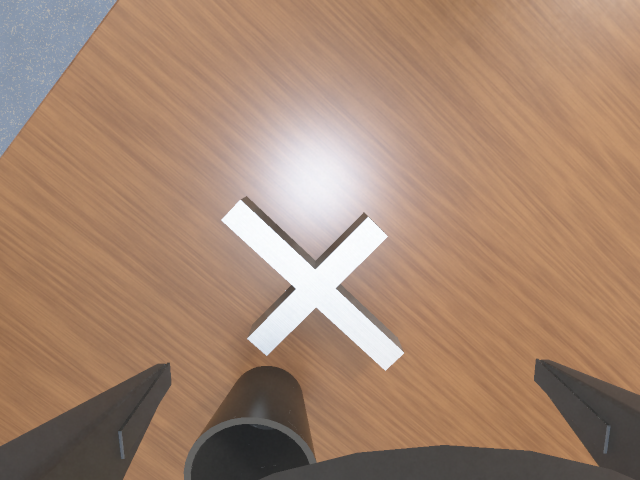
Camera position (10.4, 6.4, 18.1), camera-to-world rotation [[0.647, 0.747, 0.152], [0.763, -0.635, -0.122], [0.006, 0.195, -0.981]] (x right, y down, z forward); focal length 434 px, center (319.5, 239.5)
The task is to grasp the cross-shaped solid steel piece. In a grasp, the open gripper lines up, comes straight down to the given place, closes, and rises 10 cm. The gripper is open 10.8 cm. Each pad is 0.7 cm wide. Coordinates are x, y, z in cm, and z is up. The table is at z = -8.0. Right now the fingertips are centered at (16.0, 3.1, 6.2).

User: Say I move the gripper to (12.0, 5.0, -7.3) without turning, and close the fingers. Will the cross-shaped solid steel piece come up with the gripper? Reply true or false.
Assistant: false

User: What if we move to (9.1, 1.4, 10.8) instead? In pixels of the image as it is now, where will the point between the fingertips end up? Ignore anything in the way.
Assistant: (53, 282)
